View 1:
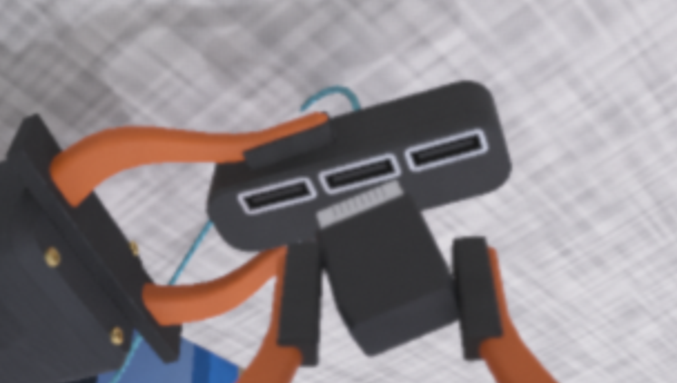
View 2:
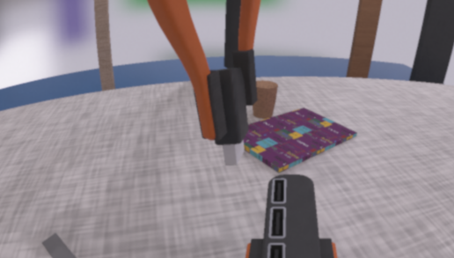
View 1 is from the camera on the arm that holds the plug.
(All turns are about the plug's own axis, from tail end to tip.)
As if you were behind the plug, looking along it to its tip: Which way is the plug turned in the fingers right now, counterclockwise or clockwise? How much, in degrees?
16° counterclockwise
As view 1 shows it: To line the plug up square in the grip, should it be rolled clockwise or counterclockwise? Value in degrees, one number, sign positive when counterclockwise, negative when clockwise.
-16
